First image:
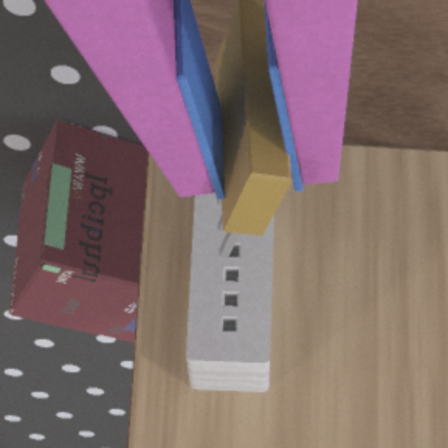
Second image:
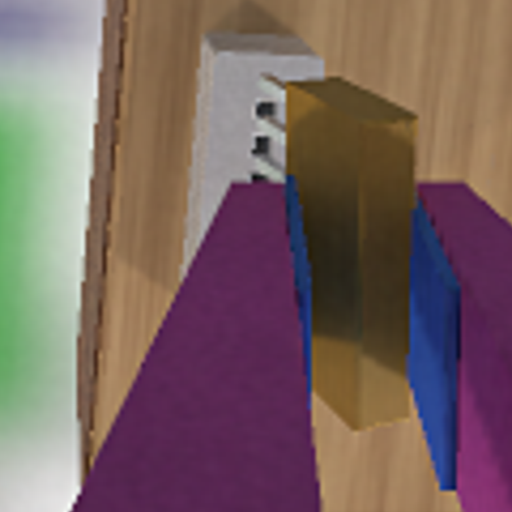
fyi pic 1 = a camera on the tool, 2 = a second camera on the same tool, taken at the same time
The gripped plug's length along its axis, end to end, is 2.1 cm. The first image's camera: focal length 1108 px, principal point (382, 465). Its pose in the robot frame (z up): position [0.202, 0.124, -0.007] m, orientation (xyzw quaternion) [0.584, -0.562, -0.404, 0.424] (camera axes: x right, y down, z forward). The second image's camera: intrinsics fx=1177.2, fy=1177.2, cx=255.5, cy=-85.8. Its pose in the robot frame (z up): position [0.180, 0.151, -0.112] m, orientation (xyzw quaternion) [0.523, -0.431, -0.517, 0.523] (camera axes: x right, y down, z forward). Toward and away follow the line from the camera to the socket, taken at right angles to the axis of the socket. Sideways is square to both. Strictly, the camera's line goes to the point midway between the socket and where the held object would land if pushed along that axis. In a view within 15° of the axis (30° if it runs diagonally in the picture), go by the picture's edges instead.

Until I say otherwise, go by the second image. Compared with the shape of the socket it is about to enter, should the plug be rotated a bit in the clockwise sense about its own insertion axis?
Yes
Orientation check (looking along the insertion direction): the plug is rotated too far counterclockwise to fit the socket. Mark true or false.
True
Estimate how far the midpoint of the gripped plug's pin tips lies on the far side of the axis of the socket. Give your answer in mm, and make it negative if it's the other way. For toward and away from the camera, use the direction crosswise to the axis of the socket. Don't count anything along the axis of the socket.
-4.9
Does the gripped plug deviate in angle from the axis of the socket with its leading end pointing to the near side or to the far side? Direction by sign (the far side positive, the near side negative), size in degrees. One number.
-7.2
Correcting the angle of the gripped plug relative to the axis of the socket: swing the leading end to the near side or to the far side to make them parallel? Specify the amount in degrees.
far side, 7.2 degrees
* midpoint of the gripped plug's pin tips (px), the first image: (220, 189)
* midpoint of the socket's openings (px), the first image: (232, 261)
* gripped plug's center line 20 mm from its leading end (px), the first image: (263, 89)
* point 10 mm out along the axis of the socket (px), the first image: (231, 221)
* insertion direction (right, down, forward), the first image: [-0.11, 0.31, 0.94]
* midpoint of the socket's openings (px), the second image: (257, 201)
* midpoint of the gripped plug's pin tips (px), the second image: (263, 182)
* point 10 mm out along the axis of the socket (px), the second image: (277, 241)
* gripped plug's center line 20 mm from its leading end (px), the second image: (383, 272)
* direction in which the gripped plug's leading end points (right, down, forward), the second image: [-0.41, -0.10, 0.91]
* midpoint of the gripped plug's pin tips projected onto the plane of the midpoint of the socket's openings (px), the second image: (246, 150)
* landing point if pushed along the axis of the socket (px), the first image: (222, 228)
